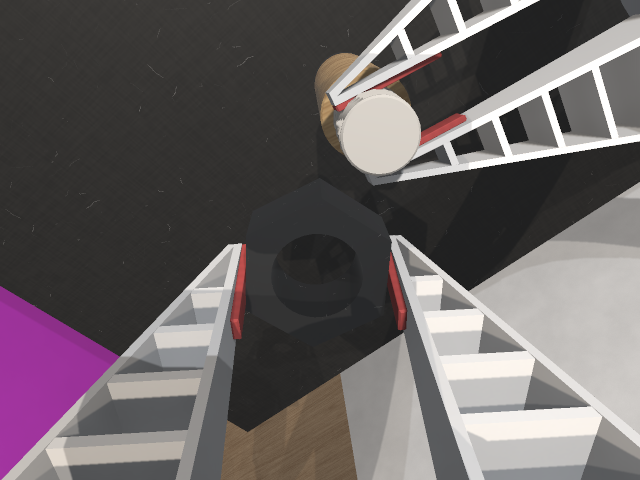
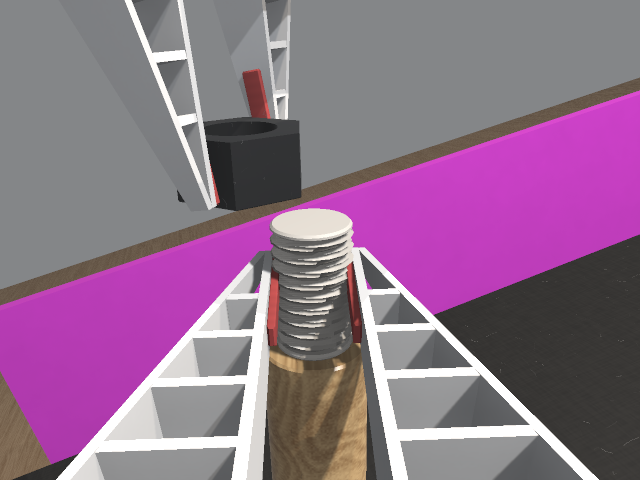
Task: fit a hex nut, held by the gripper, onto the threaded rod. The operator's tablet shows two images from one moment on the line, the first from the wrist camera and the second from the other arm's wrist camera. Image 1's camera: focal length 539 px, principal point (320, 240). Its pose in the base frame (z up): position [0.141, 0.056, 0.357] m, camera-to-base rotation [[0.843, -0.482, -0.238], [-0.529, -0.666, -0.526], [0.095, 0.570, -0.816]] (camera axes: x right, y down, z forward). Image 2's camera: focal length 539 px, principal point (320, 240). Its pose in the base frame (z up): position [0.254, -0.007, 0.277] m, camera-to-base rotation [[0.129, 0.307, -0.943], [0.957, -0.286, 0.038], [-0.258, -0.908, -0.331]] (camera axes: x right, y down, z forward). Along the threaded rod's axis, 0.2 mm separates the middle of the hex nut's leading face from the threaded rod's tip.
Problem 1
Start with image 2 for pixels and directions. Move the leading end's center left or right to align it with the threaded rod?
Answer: right

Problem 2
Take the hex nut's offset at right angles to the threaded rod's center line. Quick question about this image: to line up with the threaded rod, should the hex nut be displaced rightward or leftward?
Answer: It should be displaced rightward.

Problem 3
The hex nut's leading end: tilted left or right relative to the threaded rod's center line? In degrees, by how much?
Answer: 0°

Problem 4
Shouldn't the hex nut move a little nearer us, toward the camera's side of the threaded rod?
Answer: Yes

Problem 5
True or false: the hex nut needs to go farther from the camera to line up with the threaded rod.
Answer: False
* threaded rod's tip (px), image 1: (381, 136)
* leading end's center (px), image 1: (315, 248)
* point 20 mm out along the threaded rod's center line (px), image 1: (394, 155)
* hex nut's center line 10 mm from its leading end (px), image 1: (316, 264)
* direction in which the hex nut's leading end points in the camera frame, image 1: [-0.03, -0.37, 0.93]
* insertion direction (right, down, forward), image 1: [-0.03, -0.37, 0.93]
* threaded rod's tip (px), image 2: (310, 221)
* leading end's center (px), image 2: (243, 189)
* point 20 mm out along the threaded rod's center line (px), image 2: (308, 134)
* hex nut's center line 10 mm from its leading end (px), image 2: (240, 154)
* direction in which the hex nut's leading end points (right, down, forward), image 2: [0.02, 0.93, 0.38]
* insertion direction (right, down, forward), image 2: [0.02, 0.93, 0.38]
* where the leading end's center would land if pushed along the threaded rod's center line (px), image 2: (243, 190)
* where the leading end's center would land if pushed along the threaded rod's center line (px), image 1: (315, 247)

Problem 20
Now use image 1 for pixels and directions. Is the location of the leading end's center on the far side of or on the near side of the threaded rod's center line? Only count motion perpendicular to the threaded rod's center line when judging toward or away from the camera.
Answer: far side
